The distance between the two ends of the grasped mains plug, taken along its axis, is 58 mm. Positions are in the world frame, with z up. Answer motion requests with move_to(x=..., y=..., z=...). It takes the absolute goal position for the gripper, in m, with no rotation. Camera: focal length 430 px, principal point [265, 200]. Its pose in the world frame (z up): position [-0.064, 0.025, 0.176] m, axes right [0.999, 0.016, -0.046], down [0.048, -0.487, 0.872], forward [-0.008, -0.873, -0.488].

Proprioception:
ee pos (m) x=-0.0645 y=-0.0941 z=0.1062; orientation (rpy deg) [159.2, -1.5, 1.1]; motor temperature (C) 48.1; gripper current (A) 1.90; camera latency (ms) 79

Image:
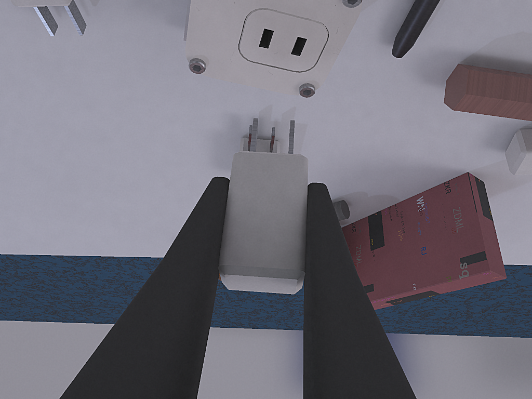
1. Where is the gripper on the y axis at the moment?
-0.0941
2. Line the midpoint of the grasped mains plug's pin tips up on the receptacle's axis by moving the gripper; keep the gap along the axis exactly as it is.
move_to(x=-0.0627, y=-0.0875, z=0.1062)
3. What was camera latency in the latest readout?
79 ms
